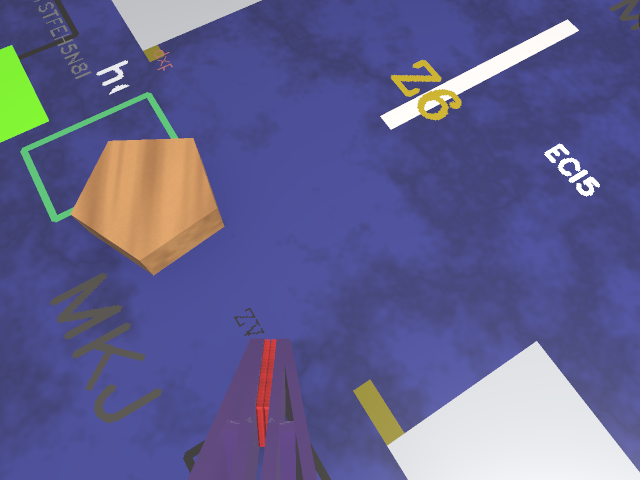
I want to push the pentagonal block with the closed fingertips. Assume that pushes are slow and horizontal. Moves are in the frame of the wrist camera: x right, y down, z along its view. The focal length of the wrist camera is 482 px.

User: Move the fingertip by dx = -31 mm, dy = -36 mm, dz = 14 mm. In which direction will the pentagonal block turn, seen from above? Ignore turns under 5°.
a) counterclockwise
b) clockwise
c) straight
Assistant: c

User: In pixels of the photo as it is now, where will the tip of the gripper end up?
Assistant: (168, 219)

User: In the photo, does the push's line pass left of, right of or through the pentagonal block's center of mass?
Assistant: Through it
